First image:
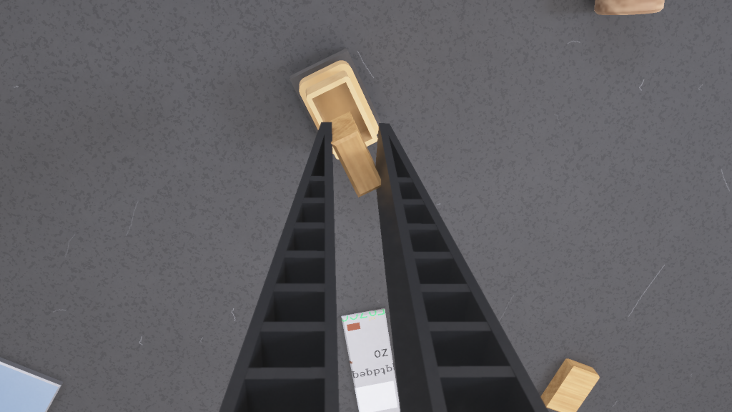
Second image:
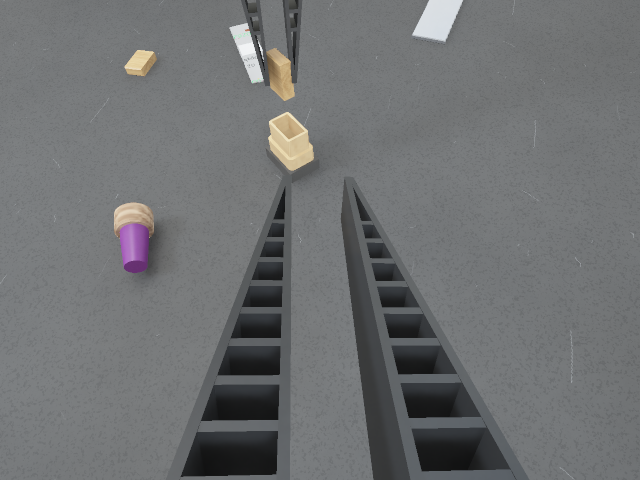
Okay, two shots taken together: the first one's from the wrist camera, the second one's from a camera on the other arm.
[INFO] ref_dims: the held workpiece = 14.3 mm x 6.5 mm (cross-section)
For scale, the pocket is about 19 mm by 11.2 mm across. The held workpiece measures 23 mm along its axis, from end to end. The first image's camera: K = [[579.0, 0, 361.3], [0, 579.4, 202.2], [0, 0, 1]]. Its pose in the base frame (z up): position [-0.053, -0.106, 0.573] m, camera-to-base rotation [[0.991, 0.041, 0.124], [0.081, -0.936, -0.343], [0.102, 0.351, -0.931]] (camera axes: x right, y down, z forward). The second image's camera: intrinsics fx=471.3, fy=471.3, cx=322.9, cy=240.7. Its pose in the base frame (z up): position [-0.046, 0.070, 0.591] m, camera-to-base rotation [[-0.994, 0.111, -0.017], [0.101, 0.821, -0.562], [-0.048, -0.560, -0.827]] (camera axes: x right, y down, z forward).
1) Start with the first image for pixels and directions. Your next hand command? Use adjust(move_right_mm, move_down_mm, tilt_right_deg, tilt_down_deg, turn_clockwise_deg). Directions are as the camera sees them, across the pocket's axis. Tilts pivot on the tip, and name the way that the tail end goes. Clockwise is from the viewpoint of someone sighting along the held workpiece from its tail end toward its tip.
adjust(-0.3, -0.6, 0, 0, 0)
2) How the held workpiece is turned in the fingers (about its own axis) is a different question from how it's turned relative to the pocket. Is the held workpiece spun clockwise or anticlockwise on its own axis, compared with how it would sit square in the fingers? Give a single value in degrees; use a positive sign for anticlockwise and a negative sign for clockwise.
27
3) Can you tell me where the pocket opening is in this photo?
[342, 119]
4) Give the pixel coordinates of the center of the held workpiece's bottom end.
[350, 140]
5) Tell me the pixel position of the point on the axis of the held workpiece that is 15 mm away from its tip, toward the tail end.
[355, 156]
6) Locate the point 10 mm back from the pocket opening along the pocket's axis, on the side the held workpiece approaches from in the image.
[345, 126]
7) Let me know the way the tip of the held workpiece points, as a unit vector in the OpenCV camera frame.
[-0.10, -0.35, 0.93]
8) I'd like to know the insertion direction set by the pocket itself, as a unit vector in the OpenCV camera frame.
[-0.10, -0.35, 0.93]
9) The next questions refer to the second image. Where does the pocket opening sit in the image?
[288, 126]
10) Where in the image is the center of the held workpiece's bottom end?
[282, 92]
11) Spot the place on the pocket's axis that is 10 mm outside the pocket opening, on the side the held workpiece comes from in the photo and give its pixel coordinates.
[286, 113]
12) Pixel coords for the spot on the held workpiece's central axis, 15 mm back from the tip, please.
[279, 69]
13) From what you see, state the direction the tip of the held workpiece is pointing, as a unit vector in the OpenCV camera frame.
[0.04, 0.56, 0.83]
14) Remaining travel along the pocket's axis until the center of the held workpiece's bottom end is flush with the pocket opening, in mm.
23.6 mm
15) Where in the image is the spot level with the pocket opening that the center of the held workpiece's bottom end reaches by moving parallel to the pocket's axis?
[287, 125]
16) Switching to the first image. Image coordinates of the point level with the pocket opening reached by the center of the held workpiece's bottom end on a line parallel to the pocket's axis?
[343, 120]
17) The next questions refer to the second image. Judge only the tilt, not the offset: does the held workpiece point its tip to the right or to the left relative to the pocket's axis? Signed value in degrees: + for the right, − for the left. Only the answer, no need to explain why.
0
